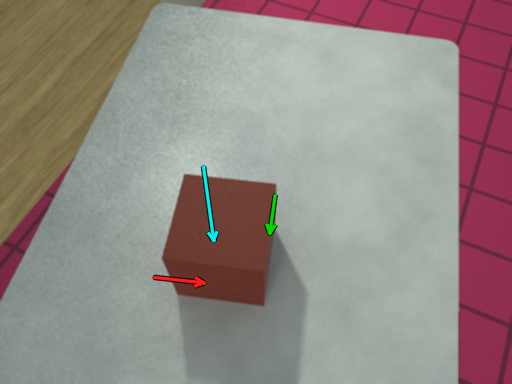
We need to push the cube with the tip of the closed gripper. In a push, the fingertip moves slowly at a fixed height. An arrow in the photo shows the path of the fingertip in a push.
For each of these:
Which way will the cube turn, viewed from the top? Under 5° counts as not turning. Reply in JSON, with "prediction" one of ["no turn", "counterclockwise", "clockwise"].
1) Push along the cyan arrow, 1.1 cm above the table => {"prediction": "counterclockwise"}
